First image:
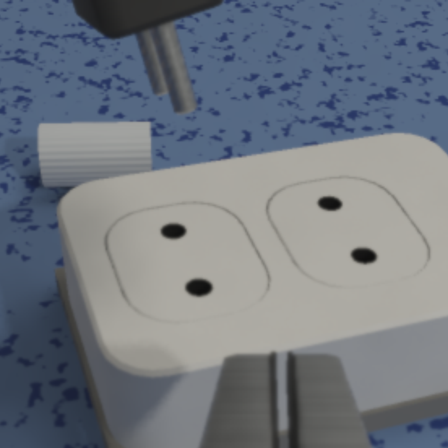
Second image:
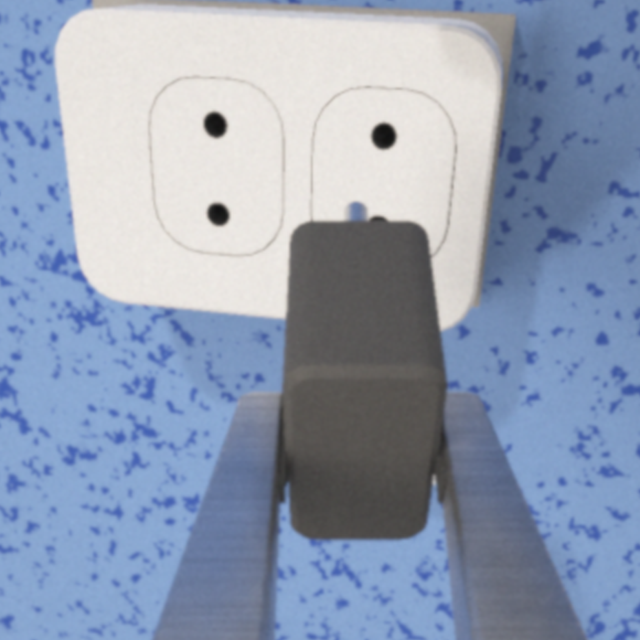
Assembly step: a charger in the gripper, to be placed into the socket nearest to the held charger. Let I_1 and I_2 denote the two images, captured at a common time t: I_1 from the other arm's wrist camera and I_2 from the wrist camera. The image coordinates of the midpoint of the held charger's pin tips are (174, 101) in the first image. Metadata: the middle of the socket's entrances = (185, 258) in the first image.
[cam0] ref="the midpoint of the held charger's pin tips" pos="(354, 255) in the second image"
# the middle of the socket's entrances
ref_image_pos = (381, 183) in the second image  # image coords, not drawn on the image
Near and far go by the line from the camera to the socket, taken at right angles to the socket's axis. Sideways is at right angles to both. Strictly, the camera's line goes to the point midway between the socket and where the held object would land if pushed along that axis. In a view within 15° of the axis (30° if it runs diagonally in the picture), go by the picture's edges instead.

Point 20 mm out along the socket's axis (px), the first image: (184, 176)
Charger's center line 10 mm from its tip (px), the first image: (158, 46)
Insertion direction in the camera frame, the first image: [-0.04, 0.67, 0.74]
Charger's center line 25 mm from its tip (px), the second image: (357, 348)
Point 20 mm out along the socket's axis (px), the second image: (367, 206)
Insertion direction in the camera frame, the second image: [0.19, -0.48, 0.86]
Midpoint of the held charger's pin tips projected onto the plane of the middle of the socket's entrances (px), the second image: (378, 211)
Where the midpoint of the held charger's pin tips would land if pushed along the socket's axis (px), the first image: (178, 241)
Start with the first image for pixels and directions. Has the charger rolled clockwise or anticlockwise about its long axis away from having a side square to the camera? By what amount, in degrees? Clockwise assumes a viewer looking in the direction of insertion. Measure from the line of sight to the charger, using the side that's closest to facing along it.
Anticlockwise, 9 degrees
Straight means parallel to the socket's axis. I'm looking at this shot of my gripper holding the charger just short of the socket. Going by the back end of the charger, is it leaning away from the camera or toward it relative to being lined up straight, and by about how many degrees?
Away from the camera, 16°
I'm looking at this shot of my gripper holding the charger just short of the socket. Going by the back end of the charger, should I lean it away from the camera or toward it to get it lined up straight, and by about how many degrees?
Toward the camera, 16°
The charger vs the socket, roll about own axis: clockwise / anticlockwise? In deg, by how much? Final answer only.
0 degrees
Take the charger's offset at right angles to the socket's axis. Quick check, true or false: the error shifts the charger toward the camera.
False
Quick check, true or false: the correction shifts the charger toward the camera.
True
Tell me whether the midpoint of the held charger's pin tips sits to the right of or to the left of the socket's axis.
Left
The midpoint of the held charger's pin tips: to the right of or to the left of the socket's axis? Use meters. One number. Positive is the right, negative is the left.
-0.0015
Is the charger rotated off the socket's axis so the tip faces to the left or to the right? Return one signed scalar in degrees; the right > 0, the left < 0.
+15
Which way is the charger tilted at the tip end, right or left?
Right
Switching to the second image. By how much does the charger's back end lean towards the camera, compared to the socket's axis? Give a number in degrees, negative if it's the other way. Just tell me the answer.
-13
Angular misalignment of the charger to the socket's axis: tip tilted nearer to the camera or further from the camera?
Nearer
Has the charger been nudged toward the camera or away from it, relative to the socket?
Away from it
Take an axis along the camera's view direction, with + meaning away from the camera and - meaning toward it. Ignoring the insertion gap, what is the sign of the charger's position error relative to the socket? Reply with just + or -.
+
